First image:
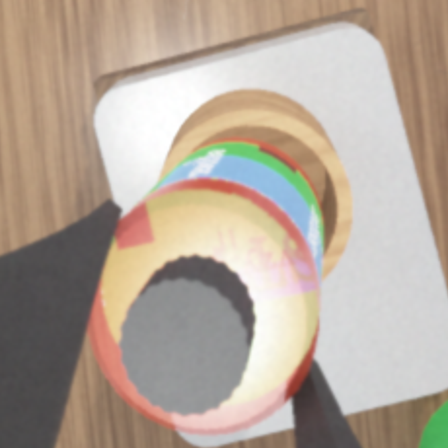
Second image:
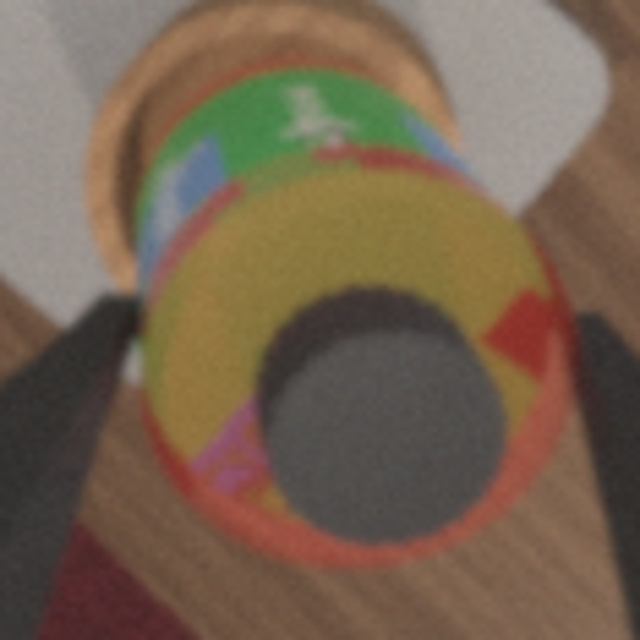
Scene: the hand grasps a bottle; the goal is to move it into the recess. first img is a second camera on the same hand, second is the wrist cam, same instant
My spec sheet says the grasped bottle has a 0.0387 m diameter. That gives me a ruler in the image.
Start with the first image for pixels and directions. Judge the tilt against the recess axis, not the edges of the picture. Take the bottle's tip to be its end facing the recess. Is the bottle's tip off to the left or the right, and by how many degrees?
The right, 7°

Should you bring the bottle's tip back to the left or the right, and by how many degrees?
The left, 7°

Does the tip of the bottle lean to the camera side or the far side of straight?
It leans to the far side, by 5°.

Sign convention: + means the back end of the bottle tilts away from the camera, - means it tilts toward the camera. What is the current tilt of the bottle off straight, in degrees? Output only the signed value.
-5

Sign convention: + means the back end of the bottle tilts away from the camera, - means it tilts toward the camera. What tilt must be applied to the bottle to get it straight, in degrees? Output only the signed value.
+5

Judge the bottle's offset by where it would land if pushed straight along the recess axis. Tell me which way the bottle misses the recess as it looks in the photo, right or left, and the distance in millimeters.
Left, 3.2 millimeters

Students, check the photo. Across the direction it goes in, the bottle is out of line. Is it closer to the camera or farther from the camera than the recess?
Closer
